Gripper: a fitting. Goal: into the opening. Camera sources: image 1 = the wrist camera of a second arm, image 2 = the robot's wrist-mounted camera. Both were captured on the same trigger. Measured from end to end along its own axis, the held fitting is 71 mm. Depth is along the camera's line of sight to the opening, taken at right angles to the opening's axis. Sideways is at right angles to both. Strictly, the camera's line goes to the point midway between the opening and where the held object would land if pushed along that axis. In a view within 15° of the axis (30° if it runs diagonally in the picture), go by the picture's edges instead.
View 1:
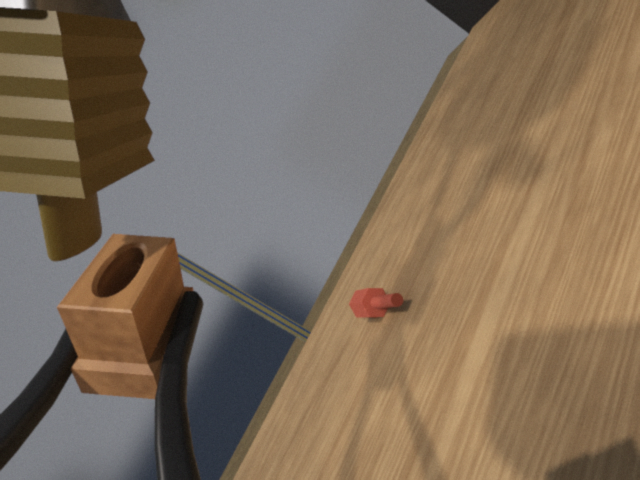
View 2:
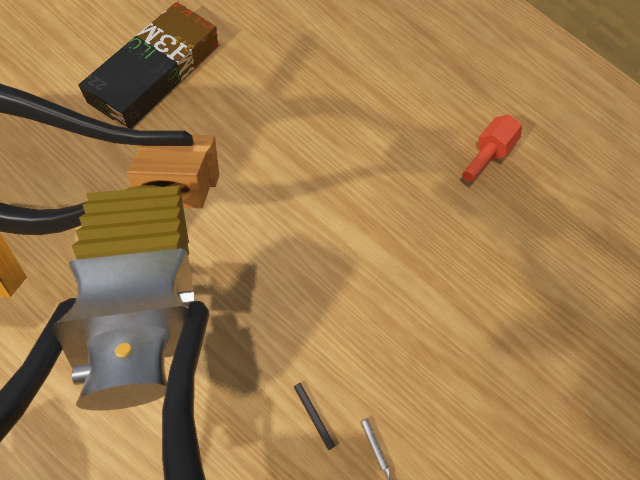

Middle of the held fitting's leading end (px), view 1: x=77, y=245
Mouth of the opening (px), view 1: x=120, y=267
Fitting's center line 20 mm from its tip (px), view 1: x=59, y=136
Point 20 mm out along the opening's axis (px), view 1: x=94, y=180
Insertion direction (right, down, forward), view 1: [-0.03, 0.81, 0.59]
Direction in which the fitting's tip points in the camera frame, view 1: [-0.06, 0.92, 0.38]
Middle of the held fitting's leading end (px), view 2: x=143, y=192
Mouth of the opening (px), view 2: x=165, y=190
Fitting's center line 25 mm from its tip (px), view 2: x=138, y=244
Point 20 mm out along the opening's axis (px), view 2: x=147, y=227
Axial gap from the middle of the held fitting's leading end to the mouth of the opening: 8 mm
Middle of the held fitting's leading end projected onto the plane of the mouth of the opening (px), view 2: x=151, y=178
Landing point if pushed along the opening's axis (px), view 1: x=89, y=278
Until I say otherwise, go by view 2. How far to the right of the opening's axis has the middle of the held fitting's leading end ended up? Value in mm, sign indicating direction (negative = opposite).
-6
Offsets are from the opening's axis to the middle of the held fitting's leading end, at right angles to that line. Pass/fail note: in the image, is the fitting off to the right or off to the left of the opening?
Off to the left
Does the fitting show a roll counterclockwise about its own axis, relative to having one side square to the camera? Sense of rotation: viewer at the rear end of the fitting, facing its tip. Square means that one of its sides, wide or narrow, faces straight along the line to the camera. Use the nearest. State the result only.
Yes
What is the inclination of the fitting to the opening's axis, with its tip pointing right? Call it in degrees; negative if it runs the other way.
-12
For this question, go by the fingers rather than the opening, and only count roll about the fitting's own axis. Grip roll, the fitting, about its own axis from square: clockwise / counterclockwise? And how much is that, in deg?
Clockwise, 1 degree
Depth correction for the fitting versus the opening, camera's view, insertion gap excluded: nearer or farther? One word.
farther
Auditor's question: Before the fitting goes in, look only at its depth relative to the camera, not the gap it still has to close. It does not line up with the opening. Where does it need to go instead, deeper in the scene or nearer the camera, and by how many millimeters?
Deeper in the scene, 2 mm
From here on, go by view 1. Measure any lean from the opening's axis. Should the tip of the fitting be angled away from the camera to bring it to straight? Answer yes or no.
yes
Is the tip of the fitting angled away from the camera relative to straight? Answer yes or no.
no
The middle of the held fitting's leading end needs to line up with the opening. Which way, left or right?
Right
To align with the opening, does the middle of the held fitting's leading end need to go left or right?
Right
